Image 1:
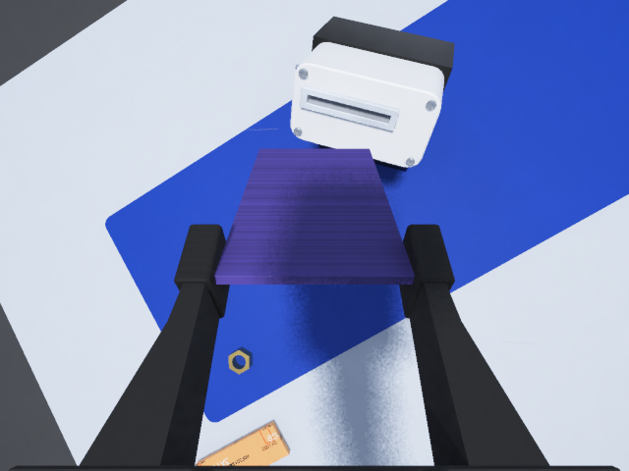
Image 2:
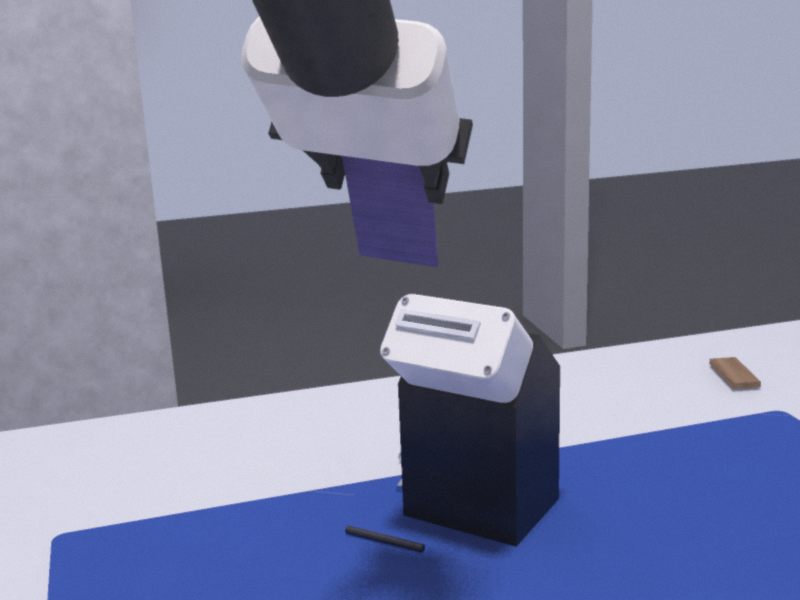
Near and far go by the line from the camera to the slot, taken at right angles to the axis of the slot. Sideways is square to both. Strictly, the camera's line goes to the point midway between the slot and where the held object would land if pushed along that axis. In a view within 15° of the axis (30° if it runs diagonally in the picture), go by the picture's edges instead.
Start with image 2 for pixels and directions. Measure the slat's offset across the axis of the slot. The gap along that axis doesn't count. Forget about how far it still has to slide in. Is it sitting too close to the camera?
No
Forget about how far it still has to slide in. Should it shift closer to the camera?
Yes
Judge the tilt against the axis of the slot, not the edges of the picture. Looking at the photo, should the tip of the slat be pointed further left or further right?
It should be pointed further right.
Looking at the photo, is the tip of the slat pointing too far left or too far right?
It's pointing too far left.
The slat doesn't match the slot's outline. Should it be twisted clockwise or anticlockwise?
clockwise
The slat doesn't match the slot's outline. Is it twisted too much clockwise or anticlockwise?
anticlockwise
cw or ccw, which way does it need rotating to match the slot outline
cw
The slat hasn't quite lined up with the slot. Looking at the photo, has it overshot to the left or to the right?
It has overshot to the right.
